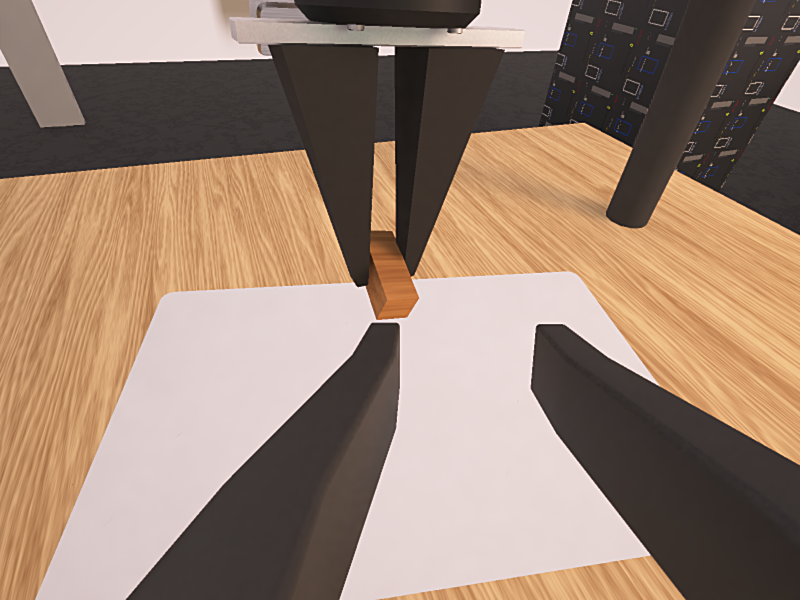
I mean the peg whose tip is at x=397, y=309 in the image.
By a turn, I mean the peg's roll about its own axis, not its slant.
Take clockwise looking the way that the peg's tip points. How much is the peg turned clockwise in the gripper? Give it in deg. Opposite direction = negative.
-9.5
